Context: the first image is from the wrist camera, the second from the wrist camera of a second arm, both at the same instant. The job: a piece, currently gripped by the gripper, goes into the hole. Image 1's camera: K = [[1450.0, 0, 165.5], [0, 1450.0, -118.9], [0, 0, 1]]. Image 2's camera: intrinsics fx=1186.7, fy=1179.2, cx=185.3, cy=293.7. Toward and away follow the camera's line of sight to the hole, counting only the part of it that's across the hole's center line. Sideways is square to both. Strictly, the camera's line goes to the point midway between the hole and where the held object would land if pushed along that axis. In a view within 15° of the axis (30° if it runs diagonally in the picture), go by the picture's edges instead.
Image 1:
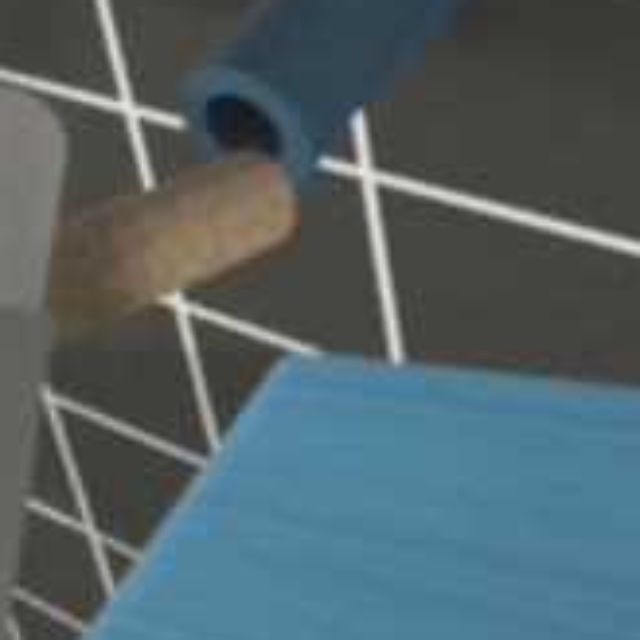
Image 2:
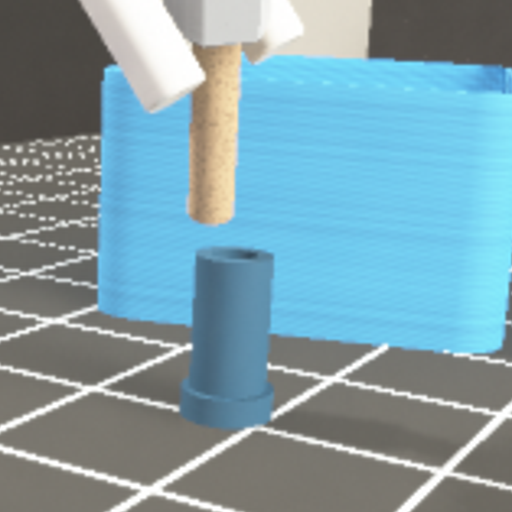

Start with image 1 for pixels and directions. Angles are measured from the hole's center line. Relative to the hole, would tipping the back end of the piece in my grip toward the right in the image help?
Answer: Yes

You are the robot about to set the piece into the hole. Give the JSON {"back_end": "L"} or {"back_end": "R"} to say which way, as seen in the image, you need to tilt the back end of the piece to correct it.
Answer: {"back_end": "R"}

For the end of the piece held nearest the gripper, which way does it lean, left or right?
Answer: left

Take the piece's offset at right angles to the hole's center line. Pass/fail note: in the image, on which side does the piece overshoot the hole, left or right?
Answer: Right

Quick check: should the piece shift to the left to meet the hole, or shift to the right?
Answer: It should shift to the left.

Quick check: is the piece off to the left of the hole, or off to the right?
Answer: It's off to the right.

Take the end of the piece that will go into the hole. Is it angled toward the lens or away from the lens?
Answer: Away from the lens

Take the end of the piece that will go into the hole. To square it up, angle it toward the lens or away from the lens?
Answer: Toward the lens

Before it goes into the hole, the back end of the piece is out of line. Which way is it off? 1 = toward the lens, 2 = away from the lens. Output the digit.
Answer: 1

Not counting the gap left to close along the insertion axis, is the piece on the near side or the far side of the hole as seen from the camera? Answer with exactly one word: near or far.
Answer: near

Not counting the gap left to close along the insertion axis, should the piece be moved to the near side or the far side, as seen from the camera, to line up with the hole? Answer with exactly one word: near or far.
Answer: far
